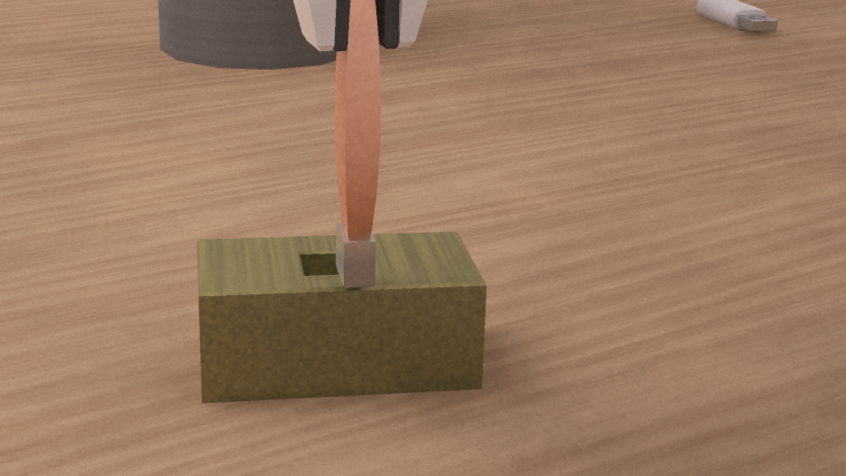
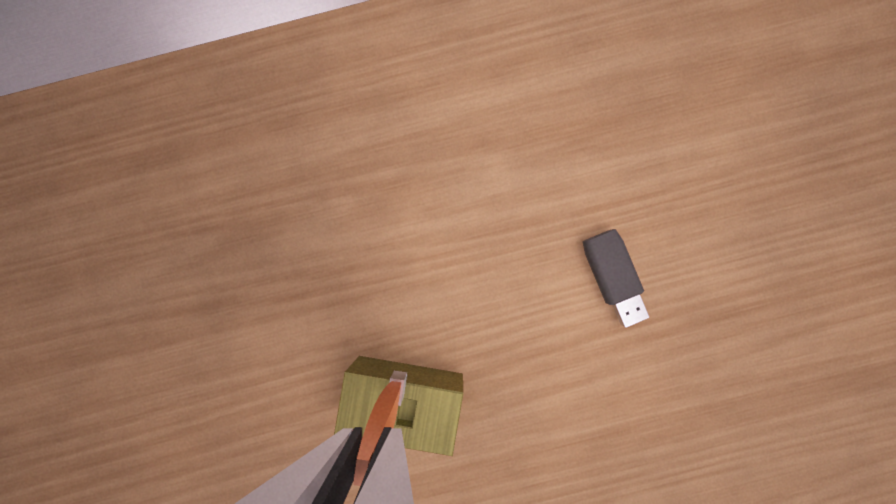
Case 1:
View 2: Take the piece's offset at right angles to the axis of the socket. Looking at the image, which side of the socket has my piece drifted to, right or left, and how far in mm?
Left, 6.8 mm

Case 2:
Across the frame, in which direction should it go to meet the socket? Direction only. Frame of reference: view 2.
right

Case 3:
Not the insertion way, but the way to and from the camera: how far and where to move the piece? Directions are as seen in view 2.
11.8 mm farther from the camera

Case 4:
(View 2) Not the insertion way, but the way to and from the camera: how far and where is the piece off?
11.8 mm too close to the camera

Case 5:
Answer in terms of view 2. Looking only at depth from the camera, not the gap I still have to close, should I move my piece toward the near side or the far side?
Toward the far side.

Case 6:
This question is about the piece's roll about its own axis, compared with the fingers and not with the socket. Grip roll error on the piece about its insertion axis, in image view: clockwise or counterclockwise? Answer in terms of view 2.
clockwise

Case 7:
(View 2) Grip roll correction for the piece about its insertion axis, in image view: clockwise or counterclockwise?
counterclockwise
